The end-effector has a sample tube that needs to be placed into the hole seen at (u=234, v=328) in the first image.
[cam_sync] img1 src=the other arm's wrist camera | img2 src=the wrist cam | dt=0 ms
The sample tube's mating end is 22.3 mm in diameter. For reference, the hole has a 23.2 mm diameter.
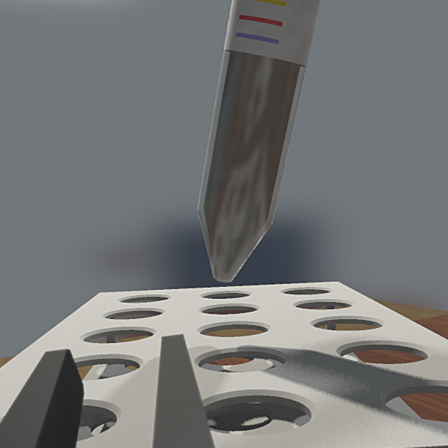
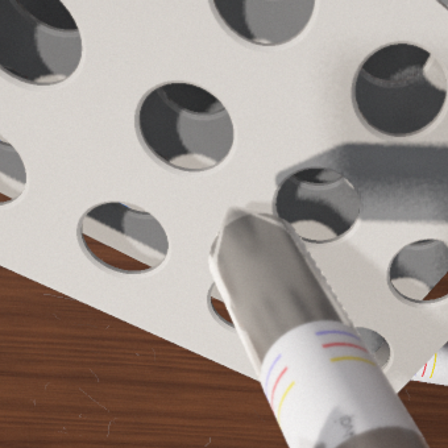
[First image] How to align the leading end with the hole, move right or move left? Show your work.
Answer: Leading end at (222, 278), hole at (234, 328)
Gap along the axis ≈ 19.0 mm
Pushed straight in, it lands at (225, 340)
Its miss has a component of 9.1 px left
Scale that way ≈ 3.09 px/mm
Offset = 9.1 / 3.09 = 2.9 mm
Answer: Right
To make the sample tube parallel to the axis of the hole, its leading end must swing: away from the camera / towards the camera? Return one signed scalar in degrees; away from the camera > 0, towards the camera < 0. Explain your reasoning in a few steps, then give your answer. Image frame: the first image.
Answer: If it were straight, the sample tube would be seen about 83° from end-on
It's seen about 70° from end-on
Its tail end leans 83 - 70 = 13° towards the camera, so its leading end points away from the camera
Answer: -13
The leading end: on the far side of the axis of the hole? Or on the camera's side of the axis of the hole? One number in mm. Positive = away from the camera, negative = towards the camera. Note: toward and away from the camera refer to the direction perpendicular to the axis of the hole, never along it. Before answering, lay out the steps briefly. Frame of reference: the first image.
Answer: The first image: leading end at (222, 278), hole at (234, 328)
The second image: leading end at (234, 216), hole at (186, 131)
Let g be the gap along the axis, d the offset away from the first image's camera, and s the offset to the right in the first image
s ≈ -2.9 mm
In the first image it looks 15.2 mm out along the axis: 0.98 g + 0.21 d = 15.2
In the second image it looks 14.8 mm across the axis (right is positive): -0.95 d + 0.3 s = 14.8
Solving: g = 19.0 mm, d = -16.5 mm
Answer: -16.5
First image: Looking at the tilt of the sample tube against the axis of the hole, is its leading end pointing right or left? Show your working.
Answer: Leading end at (222, 278)
50 mm back along its center line: (255, 109)
If it were straight, that would be at (215, 108)
The difference has a component of 39.2 px right
At about 3.55 px/mm, that's 39.2 / 3.55 = 11.0 mm
Its tail end leans asin(11.0 / 50) = 13° that way, so its leading end points left
Answer: Left
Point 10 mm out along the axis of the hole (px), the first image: (232, 299)
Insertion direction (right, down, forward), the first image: [0.04, 0.99, 0.14]
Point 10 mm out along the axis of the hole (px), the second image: (182, 151)
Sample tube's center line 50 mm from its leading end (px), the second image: (295, 330)
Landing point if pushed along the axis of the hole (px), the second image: (238, 176)
